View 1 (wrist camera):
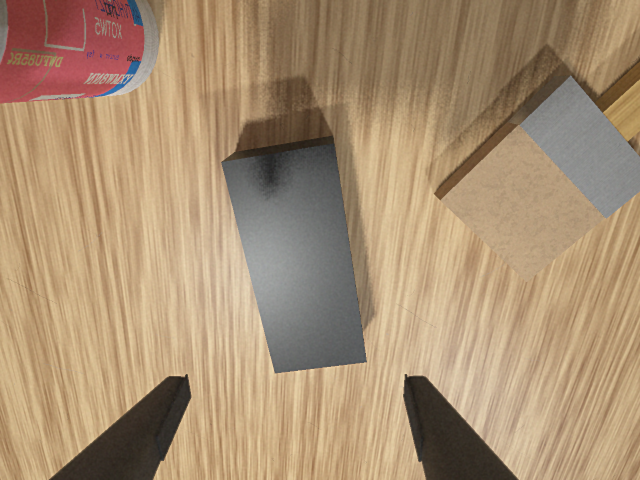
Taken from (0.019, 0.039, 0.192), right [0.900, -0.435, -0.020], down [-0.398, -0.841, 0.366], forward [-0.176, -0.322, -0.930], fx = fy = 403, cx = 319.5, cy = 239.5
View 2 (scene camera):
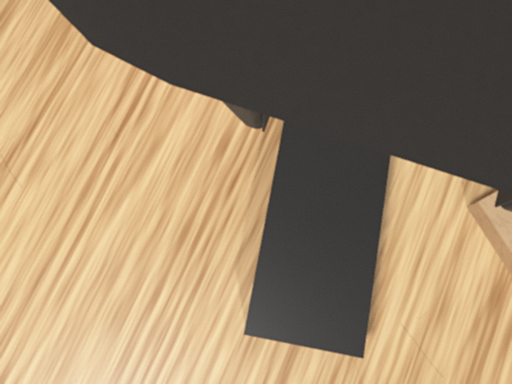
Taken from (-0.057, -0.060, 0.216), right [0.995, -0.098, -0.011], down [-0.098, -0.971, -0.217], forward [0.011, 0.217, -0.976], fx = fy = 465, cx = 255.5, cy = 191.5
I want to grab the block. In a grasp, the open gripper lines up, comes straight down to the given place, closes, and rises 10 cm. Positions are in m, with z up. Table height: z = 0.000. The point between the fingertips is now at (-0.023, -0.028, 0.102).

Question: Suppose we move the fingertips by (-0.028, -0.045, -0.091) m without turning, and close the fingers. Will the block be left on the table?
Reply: Yes

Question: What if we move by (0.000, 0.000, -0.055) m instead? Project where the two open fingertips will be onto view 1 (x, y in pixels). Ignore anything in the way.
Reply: (233, 291) and (380, 290)

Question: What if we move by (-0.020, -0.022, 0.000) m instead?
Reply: (174, 459) and (369, 459)

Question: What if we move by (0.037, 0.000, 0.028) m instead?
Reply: (302, 419) and (605, 420)

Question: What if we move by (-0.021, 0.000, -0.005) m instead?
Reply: (137, 396) and (335, 396)

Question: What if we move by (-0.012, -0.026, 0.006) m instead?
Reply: (196, 476) and (400, 477)

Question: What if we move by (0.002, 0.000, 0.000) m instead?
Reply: (196, 383) and (410, 382)
